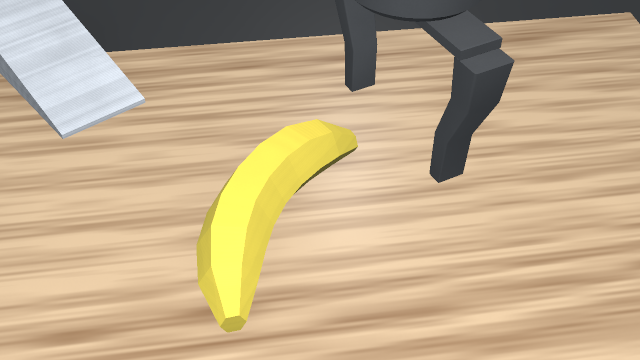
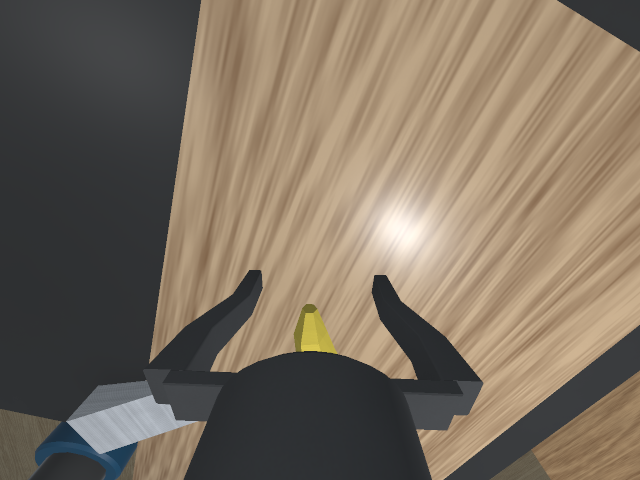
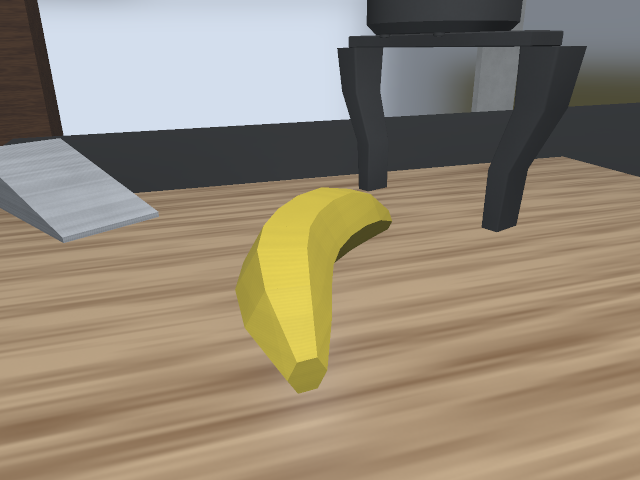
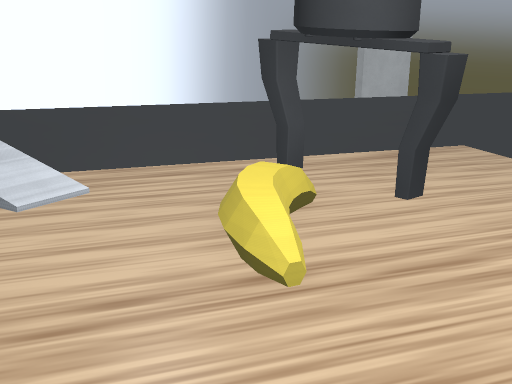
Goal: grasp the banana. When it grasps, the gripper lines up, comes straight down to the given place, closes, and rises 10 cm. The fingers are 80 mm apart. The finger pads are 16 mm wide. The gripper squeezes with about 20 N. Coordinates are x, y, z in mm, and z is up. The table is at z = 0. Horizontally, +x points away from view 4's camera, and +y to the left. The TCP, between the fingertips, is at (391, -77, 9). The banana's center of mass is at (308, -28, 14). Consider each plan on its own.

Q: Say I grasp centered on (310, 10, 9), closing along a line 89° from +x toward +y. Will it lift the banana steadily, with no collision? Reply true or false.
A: false

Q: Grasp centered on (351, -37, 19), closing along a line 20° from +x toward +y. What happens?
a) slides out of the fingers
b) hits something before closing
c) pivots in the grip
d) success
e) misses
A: a

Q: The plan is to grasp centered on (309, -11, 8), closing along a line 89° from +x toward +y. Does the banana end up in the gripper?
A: Yes

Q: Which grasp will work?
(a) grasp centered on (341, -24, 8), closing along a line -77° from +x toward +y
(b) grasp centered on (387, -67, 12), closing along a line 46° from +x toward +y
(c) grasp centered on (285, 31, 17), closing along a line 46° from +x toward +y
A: (a)

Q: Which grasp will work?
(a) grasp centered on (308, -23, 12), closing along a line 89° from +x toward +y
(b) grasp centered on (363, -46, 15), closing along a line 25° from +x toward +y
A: (a)

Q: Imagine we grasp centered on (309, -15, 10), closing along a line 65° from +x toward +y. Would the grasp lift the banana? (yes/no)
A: yes

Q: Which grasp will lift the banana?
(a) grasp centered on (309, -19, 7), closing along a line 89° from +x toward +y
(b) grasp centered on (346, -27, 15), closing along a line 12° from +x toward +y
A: (a)
